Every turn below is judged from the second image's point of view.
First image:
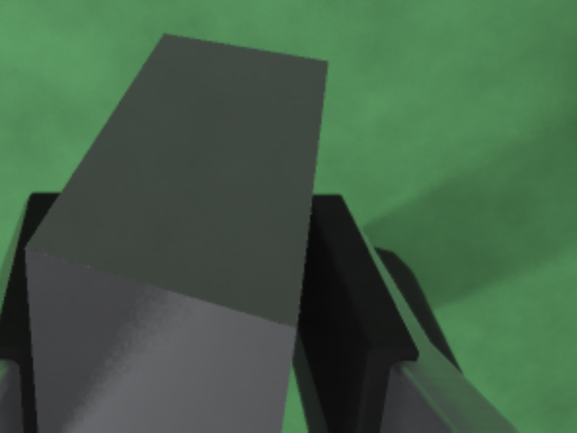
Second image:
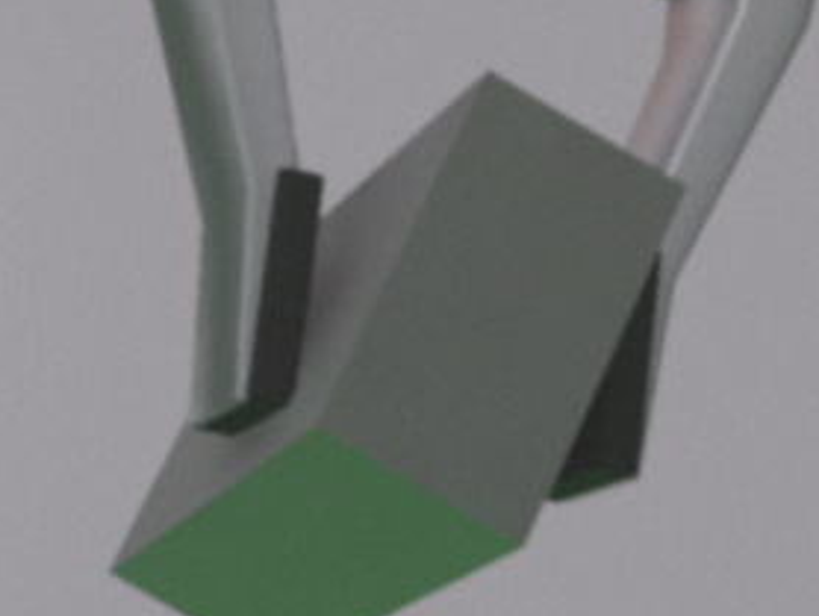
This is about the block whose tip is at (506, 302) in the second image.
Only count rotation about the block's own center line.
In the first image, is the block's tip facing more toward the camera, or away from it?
Toward

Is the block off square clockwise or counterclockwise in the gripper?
Clockwise

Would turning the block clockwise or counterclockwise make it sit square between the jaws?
Counterclockwise

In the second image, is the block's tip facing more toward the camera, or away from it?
Toward
